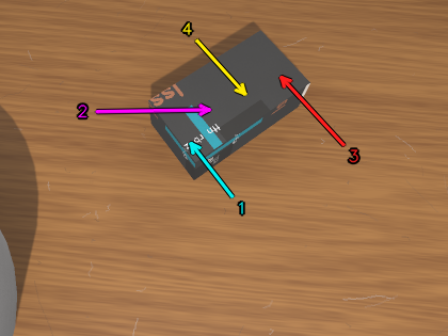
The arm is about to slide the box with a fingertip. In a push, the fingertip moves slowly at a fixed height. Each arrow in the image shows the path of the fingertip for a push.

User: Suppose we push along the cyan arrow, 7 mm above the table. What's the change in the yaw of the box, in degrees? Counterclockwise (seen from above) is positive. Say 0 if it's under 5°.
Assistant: -32
